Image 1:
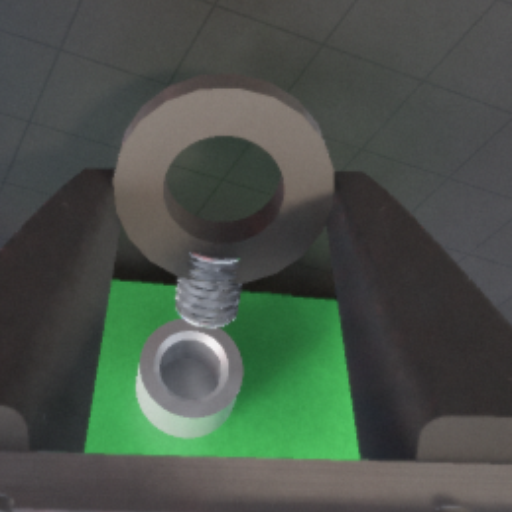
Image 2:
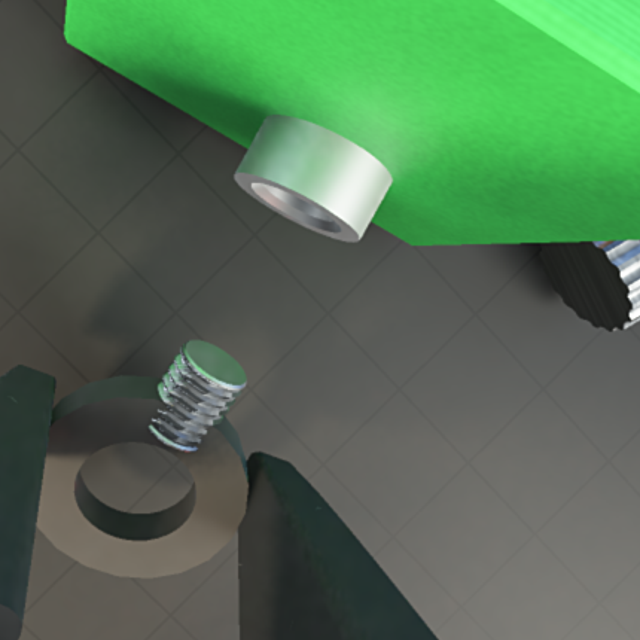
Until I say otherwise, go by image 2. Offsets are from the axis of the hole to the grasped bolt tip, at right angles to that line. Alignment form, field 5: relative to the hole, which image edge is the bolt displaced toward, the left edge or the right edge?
Right edge
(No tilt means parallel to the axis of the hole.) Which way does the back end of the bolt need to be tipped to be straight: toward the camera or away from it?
The back end needs to be tipped toward the camera.
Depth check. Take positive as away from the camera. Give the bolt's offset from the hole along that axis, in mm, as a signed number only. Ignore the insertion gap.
-2
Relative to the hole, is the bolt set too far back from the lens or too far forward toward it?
Too far forward toward the lens, 2 mm.
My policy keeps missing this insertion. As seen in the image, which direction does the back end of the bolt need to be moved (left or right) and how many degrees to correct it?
Right, 5 degrees
